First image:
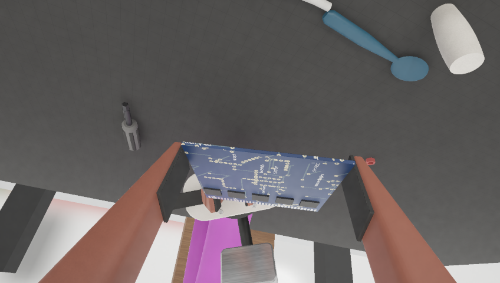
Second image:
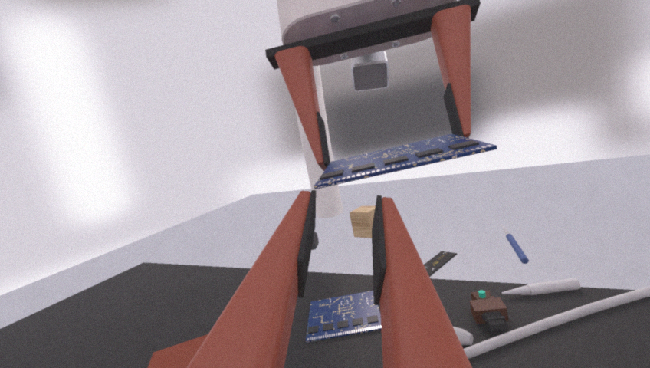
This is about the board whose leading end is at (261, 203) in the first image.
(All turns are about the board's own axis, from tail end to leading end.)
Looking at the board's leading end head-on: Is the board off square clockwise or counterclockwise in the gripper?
counterclockwise

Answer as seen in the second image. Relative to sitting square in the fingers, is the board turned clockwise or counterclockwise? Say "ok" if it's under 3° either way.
ok

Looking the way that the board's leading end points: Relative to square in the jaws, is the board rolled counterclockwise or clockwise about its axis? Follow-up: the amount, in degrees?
clockwise, 2°

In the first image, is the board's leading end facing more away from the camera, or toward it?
away
